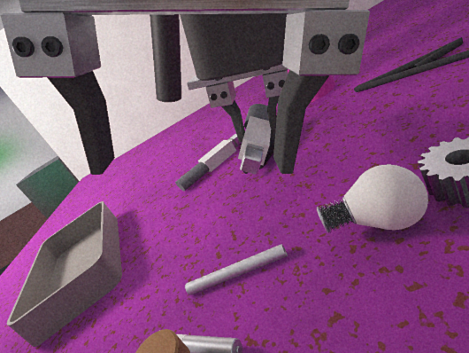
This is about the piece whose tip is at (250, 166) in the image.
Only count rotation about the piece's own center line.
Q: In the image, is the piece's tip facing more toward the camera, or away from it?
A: toward
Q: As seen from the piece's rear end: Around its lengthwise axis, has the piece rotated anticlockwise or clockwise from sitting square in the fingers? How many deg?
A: anticlockwise, 25°
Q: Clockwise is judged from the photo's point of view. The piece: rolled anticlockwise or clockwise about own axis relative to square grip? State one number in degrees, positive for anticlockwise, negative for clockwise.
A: -25
